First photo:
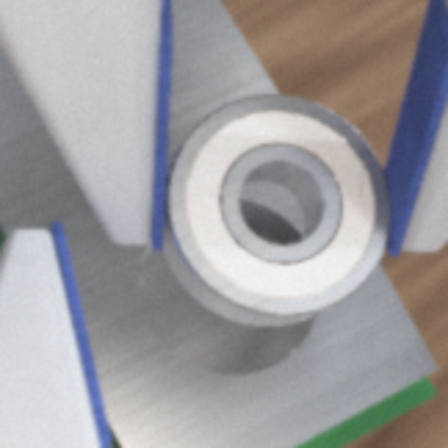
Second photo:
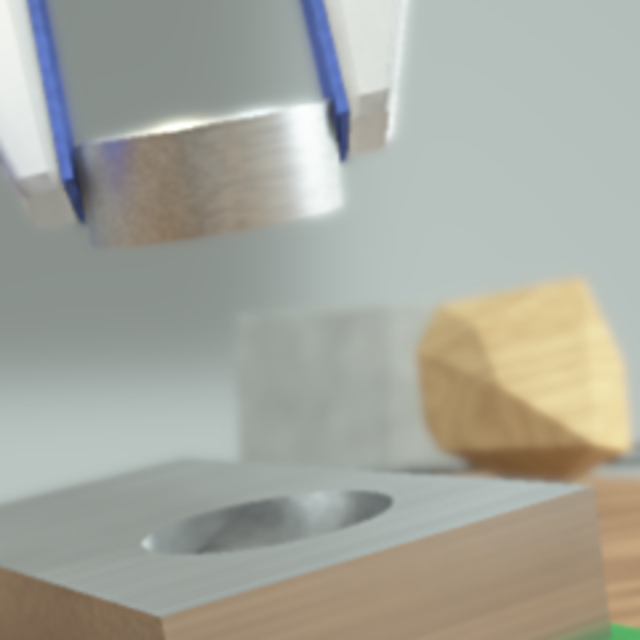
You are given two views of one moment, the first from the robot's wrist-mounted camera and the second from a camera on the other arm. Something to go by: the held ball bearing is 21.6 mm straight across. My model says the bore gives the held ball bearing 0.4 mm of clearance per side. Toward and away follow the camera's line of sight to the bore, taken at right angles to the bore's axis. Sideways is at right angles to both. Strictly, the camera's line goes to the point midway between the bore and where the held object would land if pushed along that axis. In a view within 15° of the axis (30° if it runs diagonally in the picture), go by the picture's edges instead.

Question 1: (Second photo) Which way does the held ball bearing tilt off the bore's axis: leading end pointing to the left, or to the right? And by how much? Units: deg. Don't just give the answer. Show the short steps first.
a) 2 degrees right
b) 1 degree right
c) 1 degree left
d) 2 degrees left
Leading end at (216, 225)
10 mm back along its center line: (198, 101)
If it were straight, that would be at (194, 102)
The difference has a component of 3.5 px to the right
At about 12.16 px/mm, that's 3.5 / 12.16 = 0.3 mm
Its rear end leans asin(0.3 / 10) = 2° that way, so its leading end points to the left
=> d
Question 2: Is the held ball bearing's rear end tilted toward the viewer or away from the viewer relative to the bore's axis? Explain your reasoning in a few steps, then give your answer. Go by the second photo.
If it were straight, the held ball bearing would be seen about 92° from end-on
It's seen about 86° from end-on
Its rear end leans 92 - 86 = 6° toward the viewer, so its leading end points away from the viewer
=> toward
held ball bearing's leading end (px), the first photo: (264, 220)
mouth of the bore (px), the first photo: (230, 284)
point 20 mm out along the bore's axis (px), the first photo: (255, 239)
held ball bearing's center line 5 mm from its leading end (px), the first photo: (274, 210)
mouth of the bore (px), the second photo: (266, 520)
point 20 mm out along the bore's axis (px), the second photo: (227, 293)
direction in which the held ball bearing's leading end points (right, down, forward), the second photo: [0.16, 0.94, 0.31]
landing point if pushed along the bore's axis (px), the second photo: (266, 519)
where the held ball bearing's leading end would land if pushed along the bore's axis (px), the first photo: (230, 282)
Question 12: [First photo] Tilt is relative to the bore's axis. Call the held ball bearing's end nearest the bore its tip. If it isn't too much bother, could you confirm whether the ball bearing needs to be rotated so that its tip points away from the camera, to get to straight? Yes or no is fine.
No
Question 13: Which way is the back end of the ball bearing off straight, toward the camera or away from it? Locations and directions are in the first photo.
Toward the camera, by 4°.
